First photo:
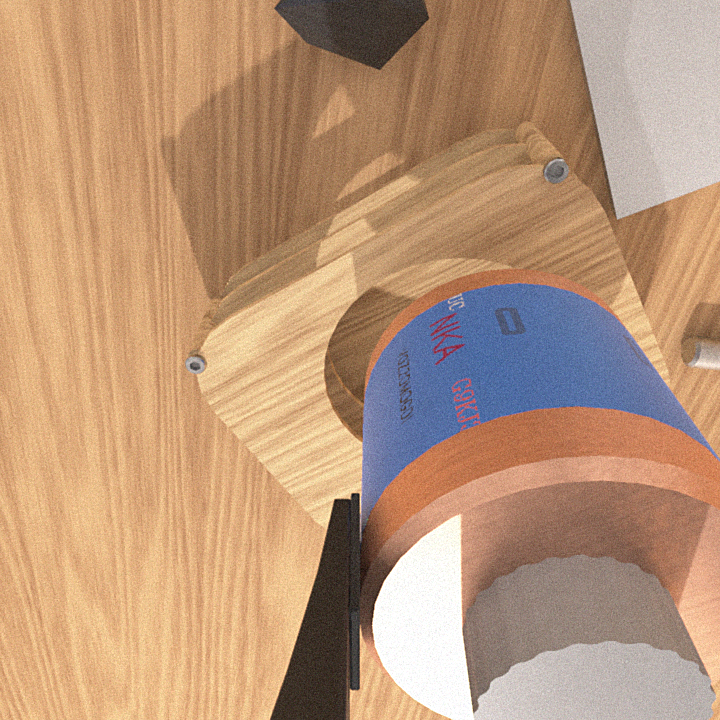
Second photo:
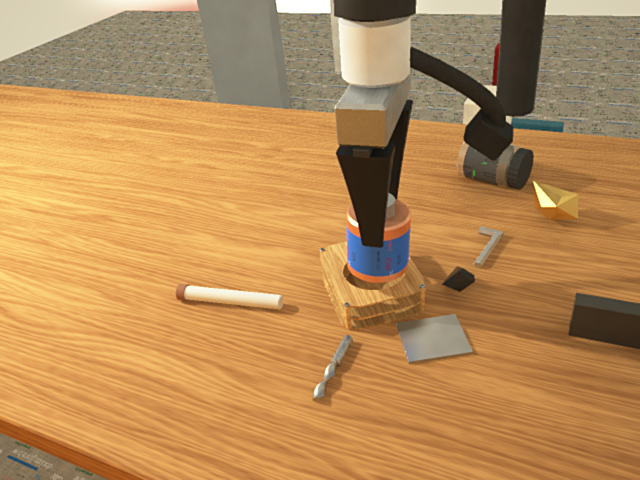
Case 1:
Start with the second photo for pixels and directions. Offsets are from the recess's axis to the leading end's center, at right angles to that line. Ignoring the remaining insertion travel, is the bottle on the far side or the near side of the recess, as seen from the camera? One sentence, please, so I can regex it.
It is on the near side.

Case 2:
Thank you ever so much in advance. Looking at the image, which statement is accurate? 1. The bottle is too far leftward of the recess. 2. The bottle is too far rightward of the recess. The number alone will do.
2

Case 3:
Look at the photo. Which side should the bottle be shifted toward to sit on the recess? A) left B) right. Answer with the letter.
A

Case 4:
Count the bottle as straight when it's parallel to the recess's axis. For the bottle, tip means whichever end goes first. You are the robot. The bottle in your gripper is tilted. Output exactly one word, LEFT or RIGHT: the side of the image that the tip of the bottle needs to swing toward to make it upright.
RIGHT

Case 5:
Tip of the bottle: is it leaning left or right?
Left.

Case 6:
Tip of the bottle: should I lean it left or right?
Right.
